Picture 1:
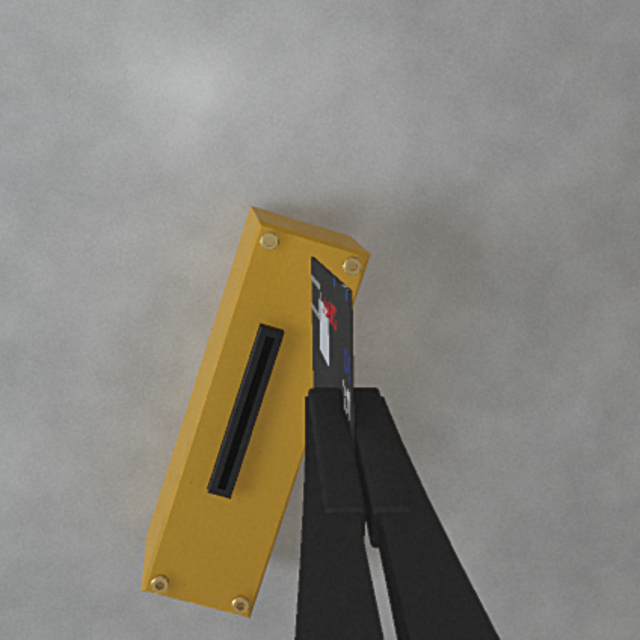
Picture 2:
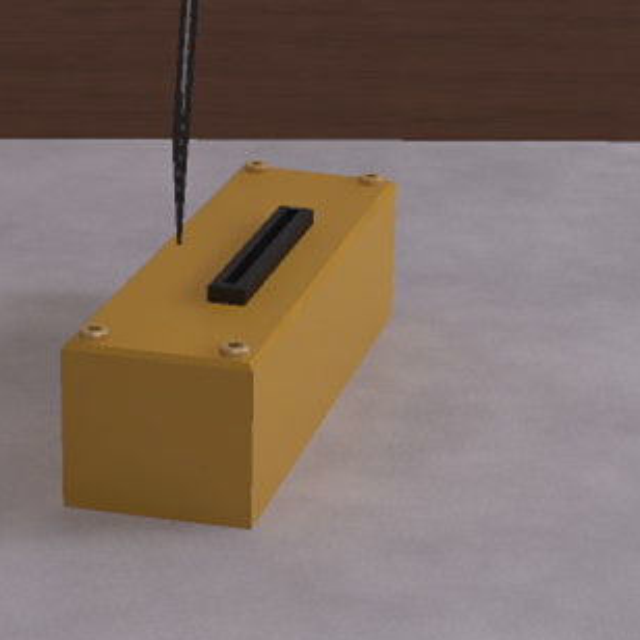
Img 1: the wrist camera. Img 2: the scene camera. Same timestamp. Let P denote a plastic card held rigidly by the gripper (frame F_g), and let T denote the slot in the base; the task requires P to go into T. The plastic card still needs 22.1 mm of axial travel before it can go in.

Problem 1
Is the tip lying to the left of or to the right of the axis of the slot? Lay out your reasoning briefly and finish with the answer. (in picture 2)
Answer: Tip at (176, 190), slot at (262, 244)
Gap along the axis ≈ 22.1 mm
Pushed straight in, it lands at (176, 289)
Its miss has a component of 86.0 px left
Scale that way ≈ 4.58 px/mm
Offset = 86.0 / 4.58 = 18.8 mm
Answer: left

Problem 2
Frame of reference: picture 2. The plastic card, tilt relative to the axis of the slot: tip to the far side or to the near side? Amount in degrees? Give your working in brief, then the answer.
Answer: Tip at (176, 190)
30 mm back along its center line: (185, 55)
If it were straight, that would be at (176, 50)
The difference has a component of 4.1 px to the near side
At about 1.2 px/mm, that's 4.1 / 1.2 = 3.4 mm
Its rear end leans asin(3.4 / 30) = 7° that way, so its tip points to the far side
Answer: far side, 7°

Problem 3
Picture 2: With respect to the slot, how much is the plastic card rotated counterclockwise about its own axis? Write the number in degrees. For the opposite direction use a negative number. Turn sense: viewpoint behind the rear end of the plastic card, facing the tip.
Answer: +18

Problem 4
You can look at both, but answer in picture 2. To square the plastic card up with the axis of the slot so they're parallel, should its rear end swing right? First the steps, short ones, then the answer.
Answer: Tip at (176, 190)
30 mm back along its center line: (185, 55)
If it were straight, that would be at (176, 50)
The difference has a component of 9.0 px right
At about 4.95 px/mm, that's 9.0 / 4.95 = 1.8 mm
Its rear end leans asin(1.8 / 30) = 3° that way, so its tip points left
Answer: no

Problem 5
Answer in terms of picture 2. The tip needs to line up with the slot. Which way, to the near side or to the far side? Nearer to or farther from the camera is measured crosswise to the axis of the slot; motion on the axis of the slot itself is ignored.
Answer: far side

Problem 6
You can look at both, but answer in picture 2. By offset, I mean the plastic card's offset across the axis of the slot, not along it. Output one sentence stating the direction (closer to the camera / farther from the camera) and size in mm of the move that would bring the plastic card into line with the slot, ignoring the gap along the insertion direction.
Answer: Move it 32.0 mm farther from the camera.

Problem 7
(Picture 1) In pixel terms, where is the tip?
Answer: (313, 343)

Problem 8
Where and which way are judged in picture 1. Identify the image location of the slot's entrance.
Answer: (245, 414)

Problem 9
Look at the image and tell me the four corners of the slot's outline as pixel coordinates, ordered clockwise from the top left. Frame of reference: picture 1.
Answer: (266, 335), (274, 338), (225, 490), (217, 488)

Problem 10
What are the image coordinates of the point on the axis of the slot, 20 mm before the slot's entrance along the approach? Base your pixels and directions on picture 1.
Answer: (249, 438)

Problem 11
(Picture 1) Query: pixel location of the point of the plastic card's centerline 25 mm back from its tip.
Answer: (322, 360)

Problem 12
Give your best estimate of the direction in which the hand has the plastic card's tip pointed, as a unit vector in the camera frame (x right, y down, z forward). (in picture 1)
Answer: [0.00, 0.00, 1.00]

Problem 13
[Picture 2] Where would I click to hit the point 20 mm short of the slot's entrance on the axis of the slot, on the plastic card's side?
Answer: (264, 159)

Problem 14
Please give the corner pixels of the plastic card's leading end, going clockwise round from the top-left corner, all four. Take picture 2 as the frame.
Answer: (171, 142), (176, 143), (181, 242), (176, 242)

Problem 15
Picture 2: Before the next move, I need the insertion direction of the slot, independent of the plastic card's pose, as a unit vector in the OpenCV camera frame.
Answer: [-0.07, 0.91, 0.40]

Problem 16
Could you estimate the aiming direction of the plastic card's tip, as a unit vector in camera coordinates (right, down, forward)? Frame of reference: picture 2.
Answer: [-0.15, 0.86, 0.49]

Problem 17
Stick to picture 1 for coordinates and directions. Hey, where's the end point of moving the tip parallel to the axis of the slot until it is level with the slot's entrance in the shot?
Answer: (303, 323)

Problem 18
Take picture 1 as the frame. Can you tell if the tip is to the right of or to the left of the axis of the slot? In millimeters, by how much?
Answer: right, 27.9 mm

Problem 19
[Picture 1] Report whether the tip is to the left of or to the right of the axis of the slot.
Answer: right
